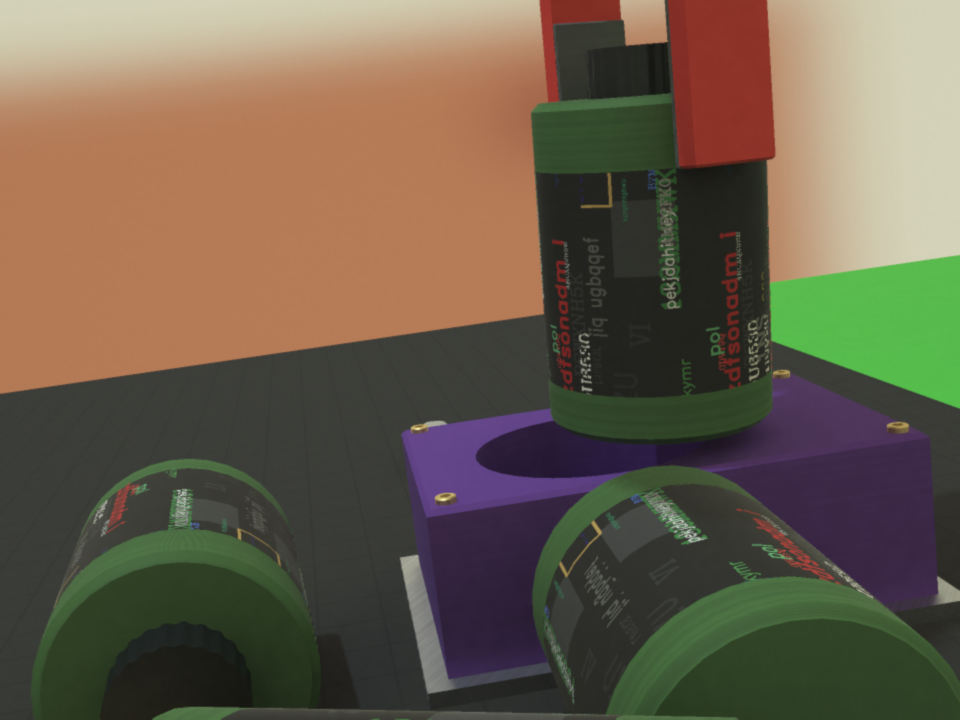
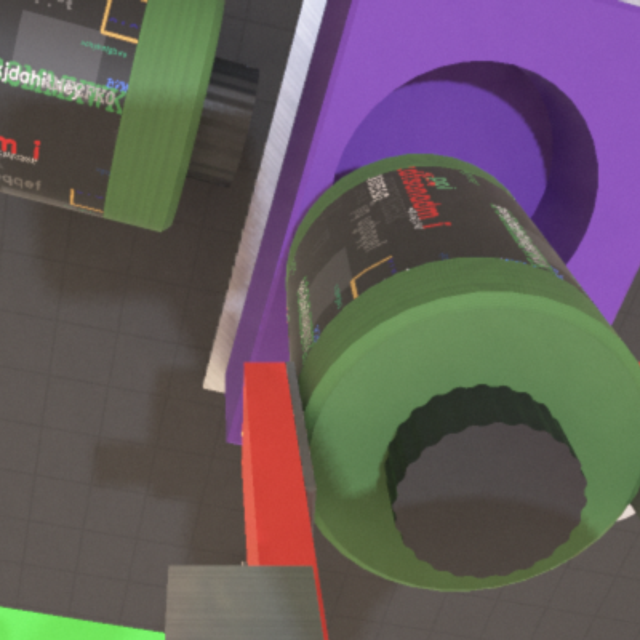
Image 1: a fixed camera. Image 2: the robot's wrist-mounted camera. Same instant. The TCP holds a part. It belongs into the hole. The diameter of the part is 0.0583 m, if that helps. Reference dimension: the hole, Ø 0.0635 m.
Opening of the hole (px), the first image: (590, 443)
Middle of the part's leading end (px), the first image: (660, 414)
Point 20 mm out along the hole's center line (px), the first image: (582, 371)
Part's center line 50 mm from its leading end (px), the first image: (651, 227)
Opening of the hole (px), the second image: (462, 202)
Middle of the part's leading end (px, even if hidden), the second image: (407, 273)
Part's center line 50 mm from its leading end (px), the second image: (441, 369)
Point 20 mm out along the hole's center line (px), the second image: (484, 227)
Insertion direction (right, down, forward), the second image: [0.00, -0.49, 0.87]
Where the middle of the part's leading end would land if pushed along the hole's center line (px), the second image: (402, 263)
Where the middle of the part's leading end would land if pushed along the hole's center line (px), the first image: (662, 440)
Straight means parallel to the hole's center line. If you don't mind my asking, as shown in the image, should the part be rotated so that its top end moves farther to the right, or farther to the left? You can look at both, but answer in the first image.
Its top end should move 3° farther to the left.
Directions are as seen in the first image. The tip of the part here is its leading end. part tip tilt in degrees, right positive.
-3
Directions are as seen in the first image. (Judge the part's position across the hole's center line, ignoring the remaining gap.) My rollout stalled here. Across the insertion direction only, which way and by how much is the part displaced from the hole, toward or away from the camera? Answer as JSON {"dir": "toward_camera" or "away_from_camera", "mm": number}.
{"dir": "toward_camera", "mm": 4.8}
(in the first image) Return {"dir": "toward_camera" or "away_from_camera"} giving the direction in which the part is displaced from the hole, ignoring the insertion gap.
{"dir": "toward_camera"}
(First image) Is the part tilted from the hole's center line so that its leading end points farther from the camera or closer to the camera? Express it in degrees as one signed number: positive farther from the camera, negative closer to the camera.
2
